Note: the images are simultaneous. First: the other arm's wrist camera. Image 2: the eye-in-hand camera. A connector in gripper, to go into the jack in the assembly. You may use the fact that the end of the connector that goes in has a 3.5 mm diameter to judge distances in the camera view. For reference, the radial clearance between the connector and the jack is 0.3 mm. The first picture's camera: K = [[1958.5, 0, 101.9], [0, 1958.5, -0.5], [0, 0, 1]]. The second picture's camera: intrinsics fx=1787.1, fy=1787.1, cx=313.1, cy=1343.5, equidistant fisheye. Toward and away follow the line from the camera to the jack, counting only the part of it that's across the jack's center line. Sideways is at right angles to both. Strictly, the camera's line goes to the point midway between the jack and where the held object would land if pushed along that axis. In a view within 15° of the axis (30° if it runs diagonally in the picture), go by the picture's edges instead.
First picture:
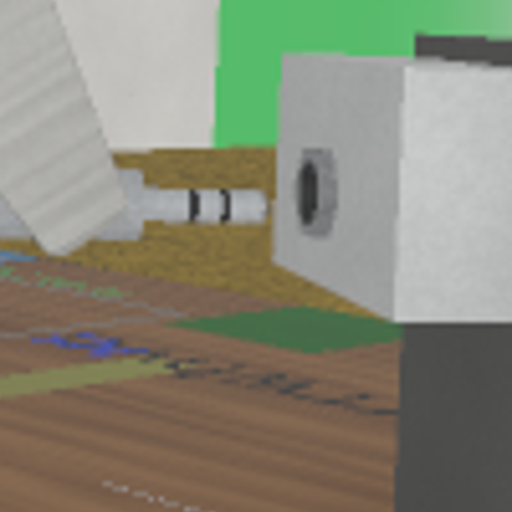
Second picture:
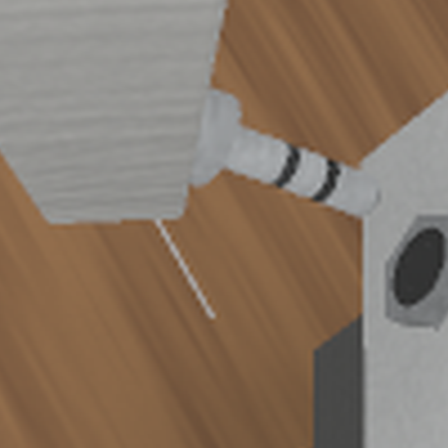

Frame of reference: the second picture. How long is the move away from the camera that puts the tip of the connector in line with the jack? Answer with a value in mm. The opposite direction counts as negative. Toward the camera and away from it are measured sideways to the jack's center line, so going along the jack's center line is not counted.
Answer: -6.5
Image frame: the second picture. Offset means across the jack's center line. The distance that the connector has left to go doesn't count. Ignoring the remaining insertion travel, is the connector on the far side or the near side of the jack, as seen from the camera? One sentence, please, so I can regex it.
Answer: It is on the far side.
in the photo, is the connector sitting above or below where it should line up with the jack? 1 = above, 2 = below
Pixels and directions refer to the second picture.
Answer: 1
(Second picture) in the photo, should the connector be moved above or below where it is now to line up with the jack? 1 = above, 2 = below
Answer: 2
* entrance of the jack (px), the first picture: (308, 192)
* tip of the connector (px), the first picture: (265, 207)
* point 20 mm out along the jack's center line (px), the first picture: (119, 187)
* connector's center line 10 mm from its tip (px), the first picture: (174, 205)
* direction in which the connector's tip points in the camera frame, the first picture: [0.98, 0.04, 0.20]
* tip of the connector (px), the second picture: (372, 198)
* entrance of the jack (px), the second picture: (419, 266)
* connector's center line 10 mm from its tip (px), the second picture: (260, 156)
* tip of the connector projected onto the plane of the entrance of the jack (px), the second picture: (398, 209)
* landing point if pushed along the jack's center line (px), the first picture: (287, 207)
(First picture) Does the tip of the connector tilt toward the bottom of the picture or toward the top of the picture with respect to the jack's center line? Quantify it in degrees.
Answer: 0 deg
